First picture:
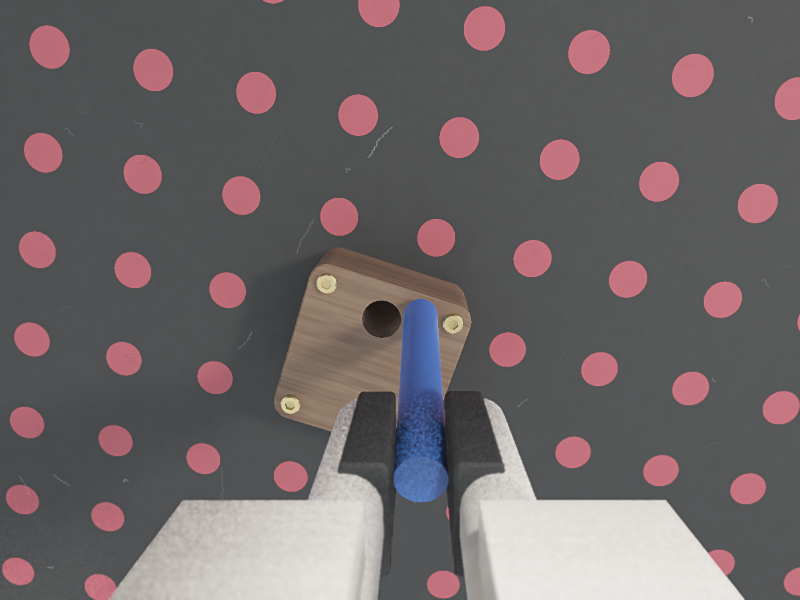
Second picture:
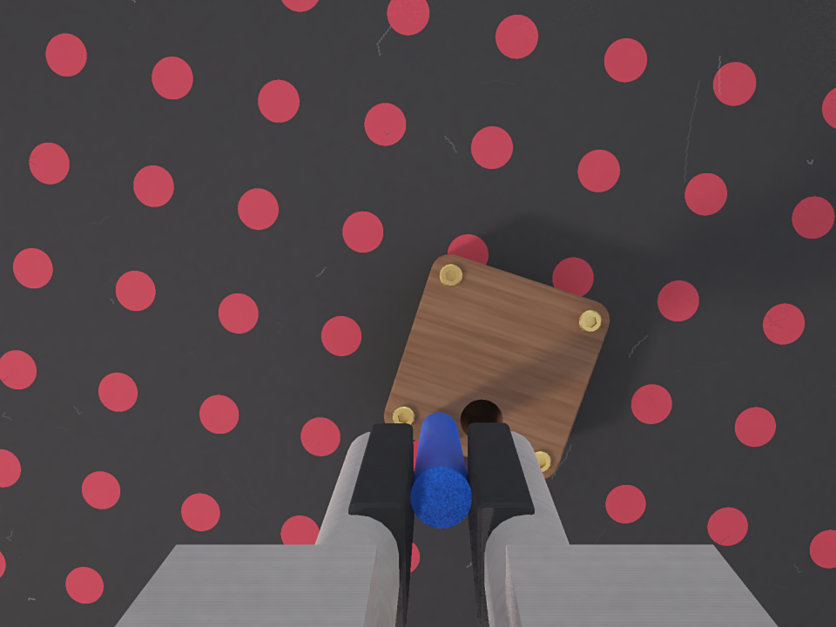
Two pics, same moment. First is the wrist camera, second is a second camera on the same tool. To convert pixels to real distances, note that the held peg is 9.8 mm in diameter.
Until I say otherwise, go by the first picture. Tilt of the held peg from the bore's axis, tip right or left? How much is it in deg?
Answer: 1 degree left
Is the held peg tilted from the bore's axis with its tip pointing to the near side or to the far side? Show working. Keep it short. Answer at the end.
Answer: If it were straight, the held peg would be seen about 16° from end-on
It's seen about 23° from end-on
Its tail end leans 23 - 16 = 7° to the far side, so its tip points to the near side
Final answer: near side
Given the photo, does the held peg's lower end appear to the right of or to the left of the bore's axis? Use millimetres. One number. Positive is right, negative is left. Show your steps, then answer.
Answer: Tip at (420, 314), bore at (381, 319)
Gap along the axis ≈ 2.5 mm
Pushed straight in, it lands at (420, 312)
Its miss has a component of 38.0 px right
Scale that way ≈ 3.38 px/mm
Offset = 38.0 / 3.38 = 11.2 mm
Final answer: 11.2
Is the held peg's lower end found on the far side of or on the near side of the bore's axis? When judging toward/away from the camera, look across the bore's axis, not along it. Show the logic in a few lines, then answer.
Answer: The first picture: tip at (420, 314), bore at (381, 319)
The second picture: tip at (439, 430), bore at (481, 420)
Let g be the gap along the axis, d the offset away from the first picture's camera, and s the offset to the right in the first picture
s ≈ 11.2 mm
In the first picture it looks -3.6 mm out along the axis: 0.29 g + 0.95 d - 0.1 s = -3.6
In the second picture it looks -0.2 mm out along the axis: 0.25 g - 0.91 d - 0.34 s = -0.2
Solving: g = 2.3 mm, d = -3.3 mm
Final answer: near side
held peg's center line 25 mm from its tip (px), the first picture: (420, 353)
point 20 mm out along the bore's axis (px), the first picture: (377, 340)
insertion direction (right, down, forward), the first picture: [0.03, -0.26, 0.97]
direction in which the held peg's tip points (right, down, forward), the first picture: [0.03, -0.37, 0.93]
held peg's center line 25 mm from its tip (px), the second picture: (439, 445)
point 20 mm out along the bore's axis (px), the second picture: (486, 440)
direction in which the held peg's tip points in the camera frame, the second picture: [0.03, 0.02, 1.00]
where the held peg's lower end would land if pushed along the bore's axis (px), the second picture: (439, 428)
